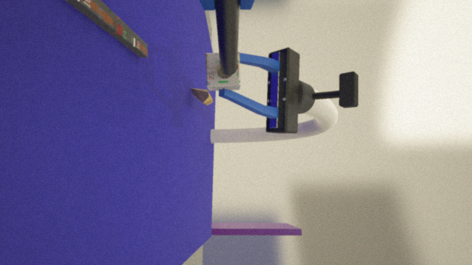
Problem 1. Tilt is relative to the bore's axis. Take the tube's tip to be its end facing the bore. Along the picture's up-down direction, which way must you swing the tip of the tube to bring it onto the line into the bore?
Upward
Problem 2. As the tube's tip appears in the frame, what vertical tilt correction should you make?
Tip tilted up
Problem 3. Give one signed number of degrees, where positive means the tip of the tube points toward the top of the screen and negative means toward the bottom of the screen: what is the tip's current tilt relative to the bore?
-20
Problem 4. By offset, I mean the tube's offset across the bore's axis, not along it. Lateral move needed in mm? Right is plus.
-5 mm
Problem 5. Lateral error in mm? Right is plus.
5 mm
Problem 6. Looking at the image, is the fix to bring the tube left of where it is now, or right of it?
The fix is to bring it left.
